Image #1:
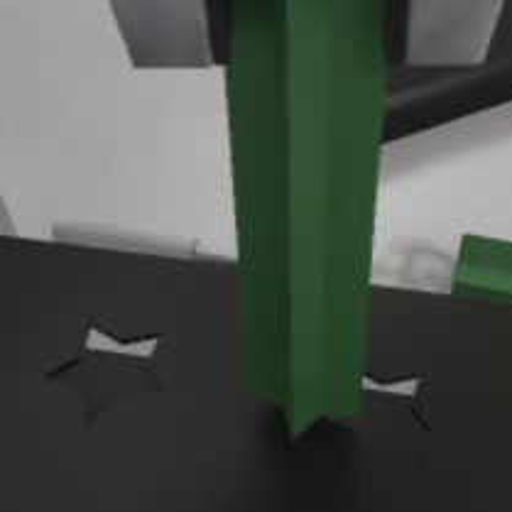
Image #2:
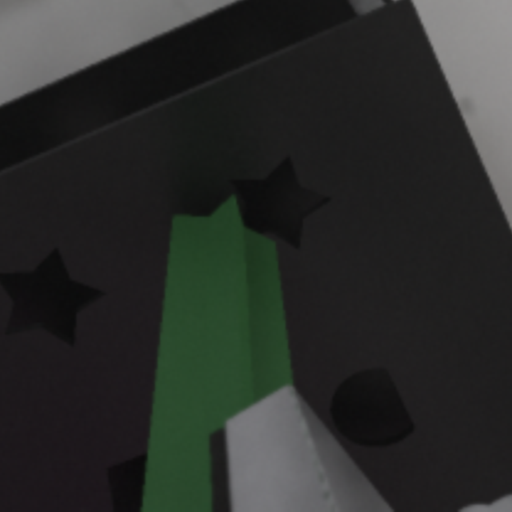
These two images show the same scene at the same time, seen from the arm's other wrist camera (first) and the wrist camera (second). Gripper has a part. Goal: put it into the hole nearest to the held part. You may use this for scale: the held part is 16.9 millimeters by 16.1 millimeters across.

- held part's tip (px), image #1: (307, 392)
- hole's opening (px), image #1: (378, 408)
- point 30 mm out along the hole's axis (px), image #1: (390, 284)
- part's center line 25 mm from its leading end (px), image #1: (308, 274)
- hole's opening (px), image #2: (276, 204)
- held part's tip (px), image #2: (219, 242)
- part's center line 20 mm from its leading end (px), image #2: (219, 311)
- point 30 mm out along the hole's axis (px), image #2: (300, 324)
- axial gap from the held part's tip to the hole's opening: 2.9 mm
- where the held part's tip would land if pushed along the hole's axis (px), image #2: (219, 232)
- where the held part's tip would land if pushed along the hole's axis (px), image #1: (307, 402)
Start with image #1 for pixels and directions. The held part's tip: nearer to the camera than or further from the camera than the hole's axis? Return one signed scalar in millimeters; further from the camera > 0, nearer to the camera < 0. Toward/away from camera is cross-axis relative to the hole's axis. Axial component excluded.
0.6
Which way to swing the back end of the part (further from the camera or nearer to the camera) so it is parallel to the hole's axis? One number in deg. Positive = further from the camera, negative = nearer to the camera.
-5.6
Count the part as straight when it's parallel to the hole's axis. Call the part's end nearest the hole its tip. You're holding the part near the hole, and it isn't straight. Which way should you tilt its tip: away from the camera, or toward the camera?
away
